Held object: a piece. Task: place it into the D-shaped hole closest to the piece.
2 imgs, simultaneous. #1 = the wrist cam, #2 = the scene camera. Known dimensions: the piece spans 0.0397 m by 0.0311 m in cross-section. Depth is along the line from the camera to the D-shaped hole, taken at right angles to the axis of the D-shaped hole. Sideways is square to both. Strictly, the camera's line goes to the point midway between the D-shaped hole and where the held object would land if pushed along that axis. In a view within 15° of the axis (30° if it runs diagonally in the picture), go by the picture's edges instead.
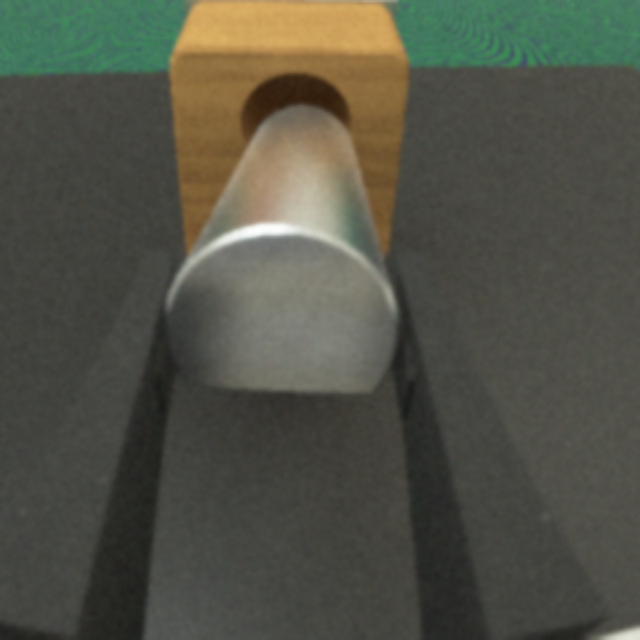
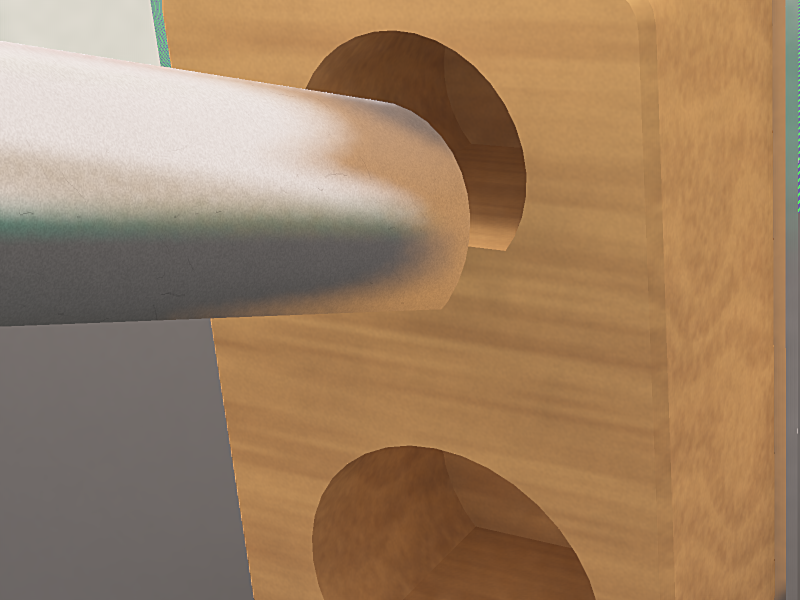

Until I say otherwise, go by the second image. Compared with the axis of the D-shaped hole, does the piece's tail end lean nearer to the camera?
yes
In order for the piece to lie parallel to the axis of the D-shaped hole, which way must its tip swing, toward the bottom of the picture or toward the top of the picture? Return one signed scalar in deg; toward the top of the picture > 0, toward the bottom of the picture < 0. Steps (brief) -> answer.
Tip at [366, 225]
50 mm back along its center line: [150, 216]
If it were straight, that would be at [168, 349]
The difference has a component of 122.4 px toward the top of the picture
At about 7.48 px/mm, that's 122.4 / 7.48 = 16.4 mm
Its tail end leans asin(16.4 / 50) = 19° that way, so its tip points toward the bottom of the picture
Final answer: +19
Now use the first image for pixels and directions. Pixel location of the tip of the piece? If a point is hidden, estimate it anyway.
[302, 156]
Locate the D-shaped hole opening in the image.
[295, 122]
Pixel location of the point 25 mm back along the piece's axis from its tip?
[300, 170]
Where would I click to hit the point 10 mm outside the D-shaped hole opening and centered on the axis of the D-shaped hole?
[295, 135]
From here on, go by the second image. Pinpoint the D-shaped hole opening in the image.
[407, 162]
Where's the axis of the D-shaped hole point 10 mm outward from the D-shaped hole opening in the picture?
[375, 180]
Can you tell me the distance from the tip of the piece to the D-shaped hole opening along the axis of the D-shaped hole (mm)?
17.6 mm
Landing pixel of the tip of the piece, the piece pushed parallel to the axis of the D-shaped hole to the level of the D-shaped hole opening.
[422, 190]
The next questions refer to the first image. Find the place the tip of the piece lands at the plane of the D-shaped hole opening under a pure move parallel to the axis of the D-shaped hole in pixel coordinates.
[301, 132]
